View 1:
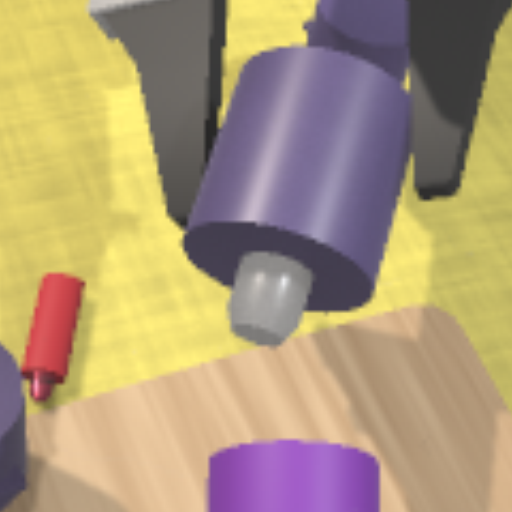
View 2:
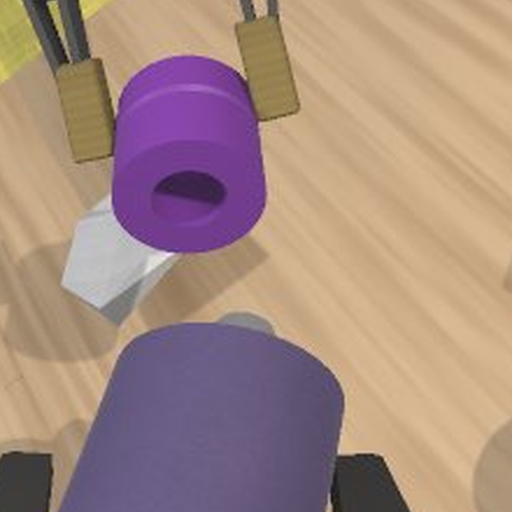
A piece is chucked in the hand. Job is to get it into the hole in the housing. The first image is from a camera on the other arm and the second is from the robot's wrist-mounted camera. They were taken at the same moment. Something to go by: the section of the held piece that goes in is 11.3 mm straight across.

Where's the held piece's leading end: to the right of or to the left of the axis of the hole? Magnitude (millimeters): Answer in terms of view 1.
5.6 mm left
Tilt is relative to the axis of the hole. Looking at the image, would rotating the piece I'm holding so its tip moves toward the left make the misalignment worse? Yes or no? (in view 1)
Yes
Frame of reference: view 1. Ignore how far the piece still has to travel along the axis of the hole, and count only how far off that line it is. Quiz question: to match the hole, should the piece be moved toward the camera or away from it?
Toward it
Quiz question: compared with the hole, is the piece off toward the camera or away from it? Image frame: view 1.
Away from it
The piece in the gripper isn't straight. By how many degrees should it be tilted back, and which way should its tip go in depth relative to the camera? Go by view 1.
2°, tip toward the camera
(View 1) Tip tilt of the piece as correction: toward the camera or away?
As correction, the tip should be tilted 2° toward the camera.
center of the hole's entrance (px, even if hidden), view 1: (293, 463)
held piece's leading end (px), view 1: (257, 335)
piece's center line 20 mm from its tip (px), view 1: (292, 220)
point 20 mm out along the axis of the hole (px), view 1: (295, 329)
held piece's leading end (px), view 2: (245, 330)
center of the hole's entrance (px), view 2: (189, 199)
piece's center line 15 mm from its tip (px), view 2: (222, 416)
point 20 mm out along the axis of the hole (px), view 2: (191, 295)
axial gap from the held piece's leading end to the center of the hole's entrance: 21.8 mm
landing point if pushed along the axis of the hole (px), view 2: (237, 224)
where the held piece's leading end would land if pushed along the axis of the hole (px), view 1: (253, 476)
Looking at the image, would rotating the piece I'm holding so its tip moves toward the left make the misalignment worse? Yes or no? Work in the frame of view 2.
No
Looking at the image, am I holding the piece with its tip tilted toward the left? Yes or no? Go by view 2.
No
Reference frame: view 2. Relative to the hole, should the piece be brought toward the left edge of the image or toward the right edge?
It should be brought toward the left edge.
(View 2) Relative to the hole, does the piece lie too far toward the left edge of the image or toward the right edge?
It lies too far toward the right edge.
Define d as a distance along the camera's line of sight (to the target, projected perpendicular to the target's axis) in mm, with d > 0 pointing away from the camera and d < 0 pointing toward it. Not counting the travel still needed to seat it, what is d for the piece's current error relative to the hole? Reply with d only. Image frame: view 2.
6.0
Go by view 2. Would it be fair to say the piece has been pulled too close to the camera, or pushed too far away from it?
pushed
